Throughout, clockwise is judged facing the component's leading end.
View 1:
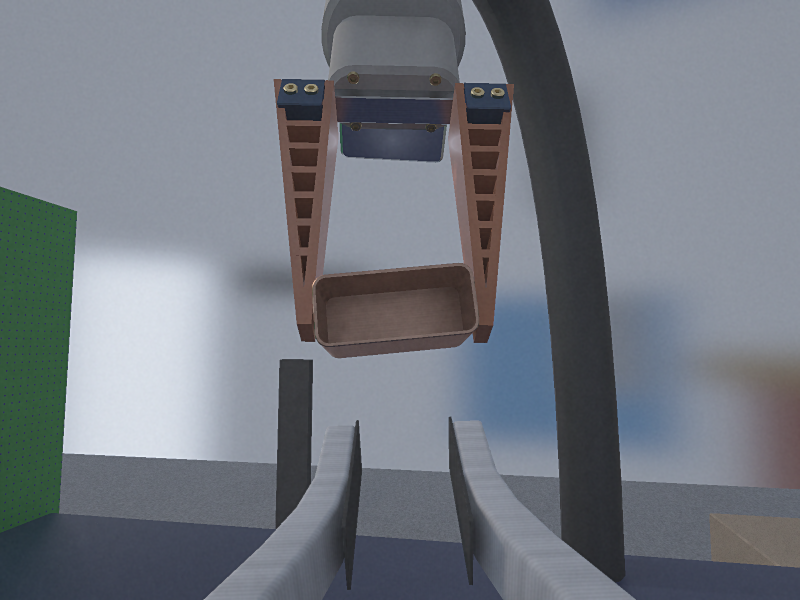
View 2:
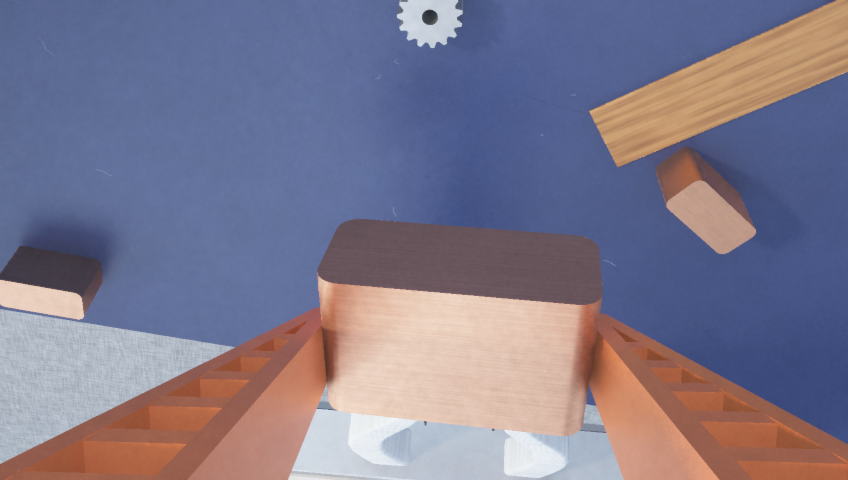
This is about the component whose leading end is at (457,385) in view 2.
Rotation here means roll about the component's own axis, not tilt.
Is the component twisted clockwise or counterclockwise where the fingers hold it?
counterclockwise
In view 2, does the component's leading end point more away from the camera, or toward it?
away
